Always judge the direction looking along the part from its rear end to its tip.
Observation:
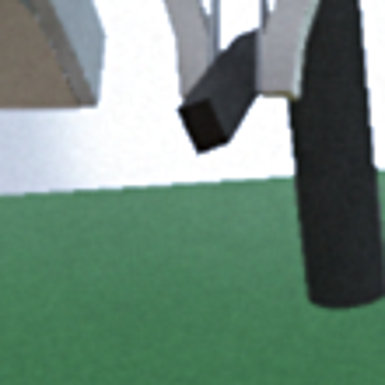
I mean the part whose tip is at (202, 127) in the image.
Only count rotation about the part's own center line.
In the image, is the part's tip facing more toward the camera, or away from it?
toward
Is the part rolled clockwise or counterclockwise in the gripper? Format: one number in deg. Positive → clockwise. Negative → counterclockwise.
+17
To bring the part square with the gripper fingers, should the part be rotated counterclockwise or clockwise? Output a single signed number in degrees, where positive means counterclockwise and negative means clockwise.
+17
